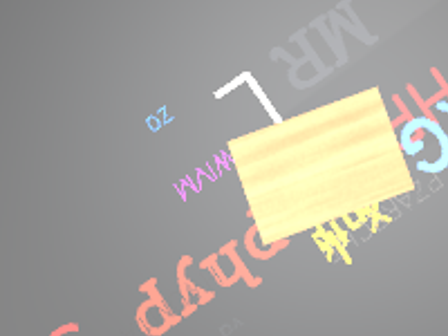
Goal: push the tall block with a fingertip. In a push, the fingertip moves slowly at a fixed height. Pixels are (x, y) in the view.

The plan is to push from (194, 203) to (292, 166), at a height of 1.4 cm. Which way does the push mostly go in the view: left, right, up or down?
right

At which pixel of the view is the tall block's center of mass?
(320, 159)

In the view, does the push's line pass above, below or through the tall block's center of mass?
Through it

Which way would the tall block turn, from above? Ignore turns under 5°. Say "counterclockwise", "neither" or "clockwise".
neither
